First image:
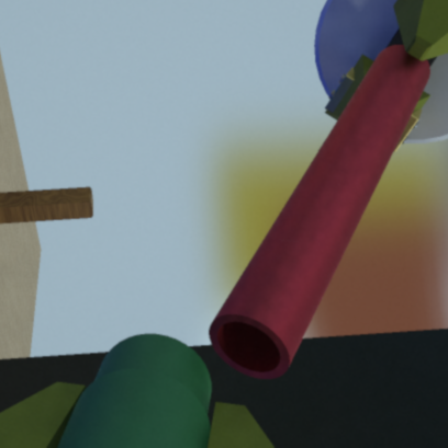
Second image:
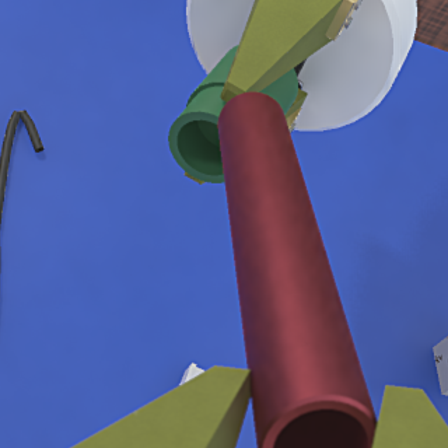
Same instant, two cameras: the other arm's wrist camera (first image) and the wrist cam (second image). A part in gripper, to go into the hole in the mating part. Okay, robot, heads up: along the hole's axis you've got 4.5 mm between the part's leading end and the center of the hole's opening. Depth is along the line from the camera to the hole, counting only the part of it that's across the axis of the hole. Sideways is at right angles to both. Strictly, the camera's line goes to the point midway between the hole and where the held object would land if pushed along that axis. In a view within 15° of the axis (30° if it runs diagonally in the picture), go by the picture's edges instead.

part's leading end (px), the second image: [251, 123]

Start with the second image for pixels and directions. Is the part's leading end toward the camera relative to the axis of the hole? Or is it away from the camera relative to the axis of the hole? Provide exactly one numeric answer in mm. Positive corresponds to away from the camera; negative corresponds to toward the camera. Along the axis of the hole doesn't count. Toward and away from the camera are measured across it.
-21
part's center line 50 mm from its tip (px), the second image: [268, 200]

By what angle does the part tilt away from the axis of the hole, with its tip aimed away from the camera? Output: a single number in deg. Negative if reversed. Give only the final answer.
22

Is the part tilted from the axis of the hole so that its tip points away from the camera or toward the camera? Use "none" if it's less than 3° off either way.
away
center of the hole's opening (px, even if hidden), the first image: [154, 383]
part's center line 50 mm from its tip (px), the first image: [321, 215]
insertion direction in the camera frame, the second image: [0.27, -0.48, 0.84]
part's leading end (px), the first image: [248, 347]
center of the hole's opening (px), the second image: [206, 148]
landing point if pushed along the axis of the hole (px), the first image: [247, 358]
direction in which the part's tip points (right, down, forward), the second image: [-0.17, -0.35, 0.92]

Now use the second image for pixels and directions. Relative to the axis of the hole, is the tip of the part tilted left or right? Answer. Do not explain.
left

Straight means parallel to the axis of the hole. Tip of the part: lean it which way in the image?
Right

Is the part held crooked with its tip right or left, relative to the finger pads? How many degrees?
left, 18°
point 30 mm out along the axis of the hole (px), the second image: [164, 204]
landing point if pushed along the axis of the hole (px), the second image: [257, 115]

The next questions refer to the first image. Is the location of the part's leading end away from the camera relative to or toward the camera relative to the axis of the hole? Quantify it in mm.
toward, 11 mm

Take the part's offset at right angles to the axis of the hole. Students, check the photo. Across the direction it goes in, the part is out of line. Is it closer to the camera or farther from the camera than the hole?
Closer
